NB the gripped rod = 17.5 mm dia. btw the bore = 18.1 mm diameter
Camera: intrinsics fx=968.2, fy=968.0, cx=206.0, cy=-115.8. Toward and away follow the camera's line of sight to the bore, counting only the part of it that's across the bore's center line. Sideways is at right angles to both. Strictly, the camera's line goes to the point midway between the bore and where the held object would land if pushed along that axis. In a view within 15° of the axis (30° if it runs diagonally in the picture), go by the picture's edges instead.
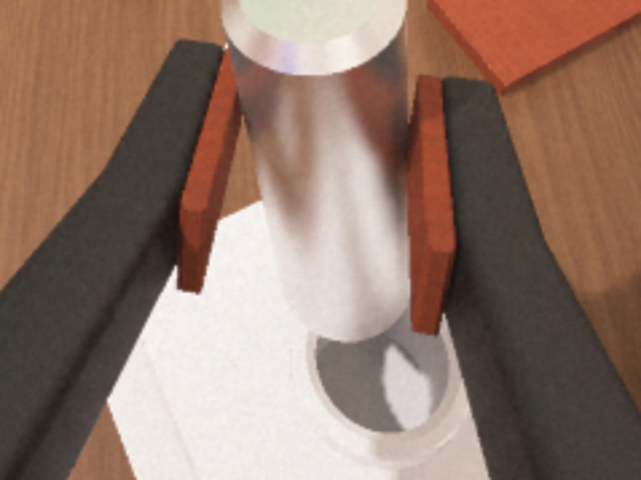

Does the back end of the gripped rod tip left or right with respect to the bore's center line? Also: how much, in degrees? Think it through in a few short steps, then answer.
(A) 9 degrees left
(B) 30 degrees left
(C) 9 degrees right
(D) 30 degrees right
Tip at (346, 281)
50 mm back along its center line: (318, 51)
If it were straight, that would be at (387, 107)
The difference has a component of 85.5 px left
At about 10.45 px/mm, that's 85.5 / 10.45 = 8.2 mm
Its back end leans asin(8.2 / 50) = 9° that way, so its tip points right
Answer: A
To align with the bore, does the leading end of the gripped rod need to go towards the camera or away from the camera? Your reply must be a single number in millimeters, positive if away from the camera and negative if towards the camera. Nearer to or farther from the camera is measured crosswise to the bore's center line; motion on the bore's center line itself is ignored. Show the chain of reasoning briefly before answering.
Tip at (346, 281), bore at (383, 355)
Gap along the axis ≈ 7.9 mm
Pushed straight in, it lands at (341, 299)
Its miss has a component of 35.5 px away from the camera
Scale that way ≈ 7.4 px/mm
Offset = 35.5 / 7.4 = 4.8 mm
Answer: -4.8
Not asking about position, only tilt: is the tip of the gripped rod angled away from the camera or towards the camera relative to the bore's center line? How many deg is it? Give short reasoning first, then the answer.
Tip at (346, 281)
50 mm back along its center line: (318, 51)
If it were straight, that would be at (387, 107)
The difference has a component of 34.2 px away from the camera
At about 9.06 px/mm, that's 34.2 / 9.06 = 3.8 mm
Its back end leans asin(3.8 / 50) = 4° that way, so its tip points towards the camera
Answer: Towards, 4 degrees
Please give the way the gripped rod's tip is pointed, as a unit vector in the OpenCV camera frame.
[0.15, 0.73, 0.66]
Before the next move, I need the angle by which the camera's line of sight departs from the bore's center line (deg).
16 degrees
